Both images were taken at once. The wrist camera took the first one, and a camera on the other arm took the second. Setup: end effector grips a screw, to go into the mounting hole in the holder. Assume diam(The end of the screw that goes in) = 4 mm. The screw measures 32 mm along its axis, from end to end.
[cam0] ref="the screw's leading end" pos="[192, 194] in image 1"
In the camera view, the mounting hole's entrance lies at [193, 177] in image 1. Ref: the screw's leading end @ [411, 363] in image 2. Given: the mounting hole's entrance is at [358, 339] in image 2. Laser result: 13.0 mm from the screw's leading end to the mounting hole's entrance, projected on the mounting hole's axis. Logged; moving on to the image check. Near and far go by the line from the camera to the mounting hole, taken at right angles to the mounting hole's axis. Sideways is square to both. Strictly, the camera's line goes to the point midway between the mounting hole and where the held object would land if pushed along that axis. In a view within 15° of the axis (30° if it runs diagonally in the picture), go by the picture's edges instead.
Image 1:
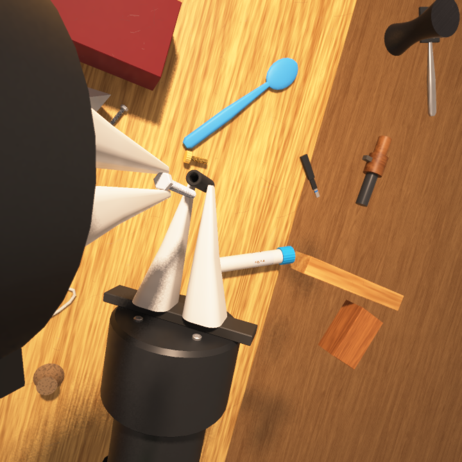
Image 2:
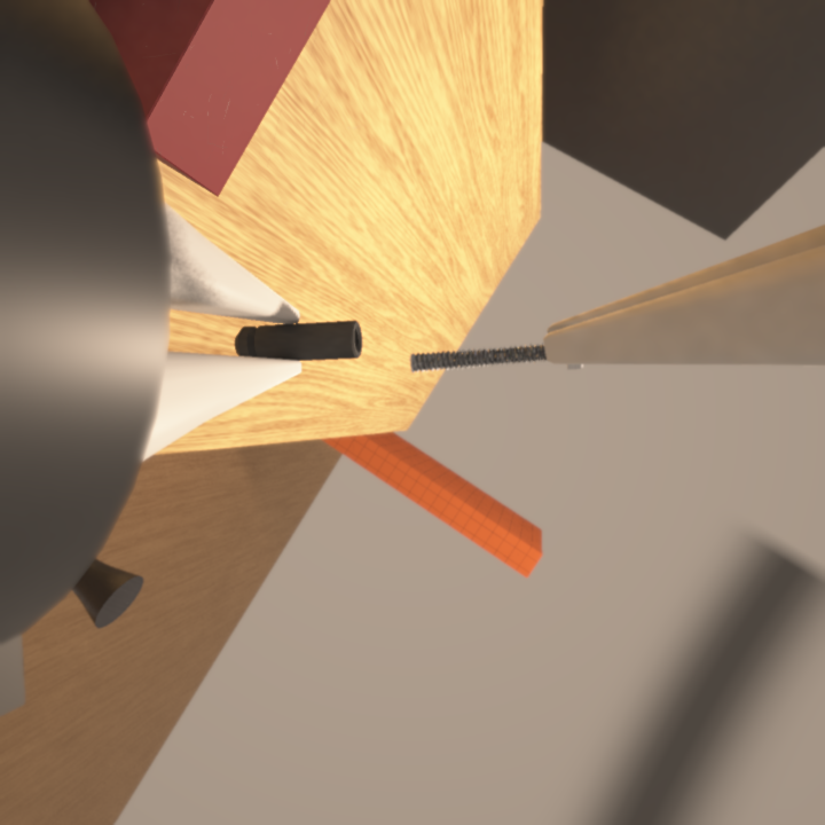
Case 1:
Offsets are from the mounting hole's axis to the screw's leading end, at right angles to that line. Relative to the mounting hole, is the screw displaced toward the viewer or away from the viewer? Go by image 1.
Toward the viewer

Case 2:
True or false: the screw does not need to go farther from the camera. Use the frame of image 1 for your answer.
False

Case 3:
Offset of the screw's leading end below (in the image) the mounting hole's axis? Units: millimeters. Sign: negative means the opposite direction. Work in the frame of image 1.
7

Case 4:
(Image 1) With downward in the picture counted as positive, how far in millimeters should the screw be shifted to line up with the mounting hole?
-7 mm

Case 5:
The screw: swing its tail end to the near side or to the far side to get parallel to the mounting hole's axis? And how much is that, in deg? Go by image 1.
2.3° to the near side
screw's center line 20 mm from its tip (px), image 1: [174, 186]
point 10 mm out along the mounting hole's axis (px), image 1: [186, 173]
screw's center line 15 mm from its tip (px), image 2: [488, 357]
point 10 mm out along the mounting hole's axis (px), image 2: [404, 337]
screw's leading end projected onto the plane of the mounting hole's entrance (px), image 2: [347, 365]
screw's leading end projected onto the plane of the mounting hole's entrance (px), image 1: [200, 197]

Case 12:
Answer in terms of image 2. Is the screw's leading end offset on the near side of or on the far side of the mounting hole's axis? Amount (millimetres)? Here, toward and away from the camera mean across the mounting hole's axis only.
9 mm to the near side

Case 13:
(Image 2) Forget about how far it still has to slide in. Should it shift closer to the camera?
No
